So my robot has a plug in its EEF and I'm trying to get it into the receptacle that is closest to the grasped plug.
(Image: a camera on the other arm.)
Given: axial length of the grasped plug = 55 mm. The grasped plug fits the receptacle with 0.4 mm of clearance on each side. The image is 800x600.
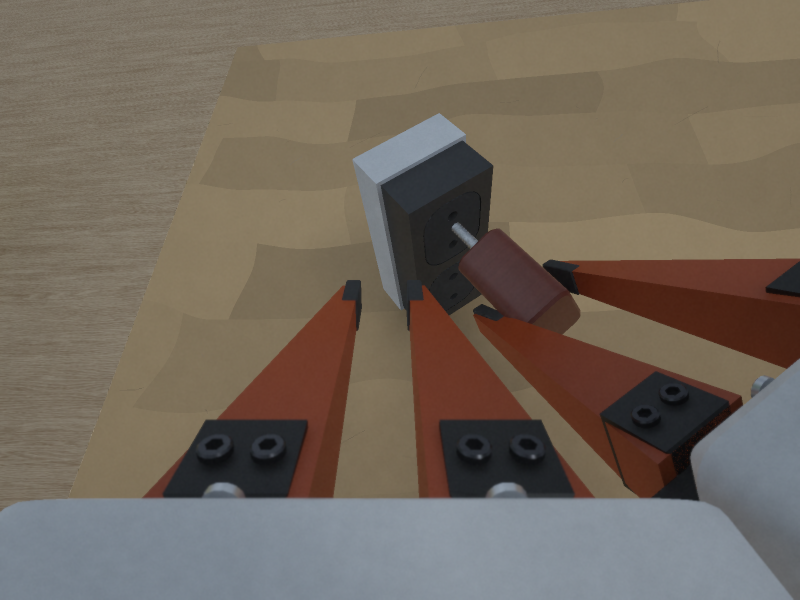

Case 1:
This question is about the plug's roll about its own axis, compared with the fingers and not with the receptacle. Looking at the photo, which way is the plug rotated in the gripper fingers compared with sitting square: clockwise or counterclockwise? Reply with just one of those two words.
counterclockwise
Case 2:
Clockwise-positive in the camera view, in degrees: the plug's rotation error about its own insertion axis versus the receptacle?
-27°
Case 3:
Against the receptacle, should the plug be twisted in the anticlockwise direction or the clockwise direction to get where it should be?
clockwise
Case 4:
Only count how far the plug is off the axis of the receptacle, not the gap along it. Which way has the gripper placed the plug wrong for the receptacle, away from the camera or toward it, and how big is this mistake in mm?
Toward the camera, 7 mm.
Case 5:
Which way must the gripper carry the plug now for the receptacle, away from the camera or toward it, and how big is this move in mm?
Away from the camera, 7 mm.
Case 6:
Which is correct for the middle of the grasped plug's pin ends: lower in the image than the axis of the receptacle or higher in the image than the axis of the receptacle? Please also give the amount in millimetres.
higher, 2 mm
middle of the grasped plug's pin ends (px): (463, 234)
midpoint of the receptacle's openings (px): (452, 230)
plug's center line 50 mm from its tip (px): (545, 315)
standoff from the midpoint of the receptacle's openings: 9 mm
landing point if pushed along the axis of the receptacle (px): (450, 222)
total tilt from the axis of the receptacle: 0°
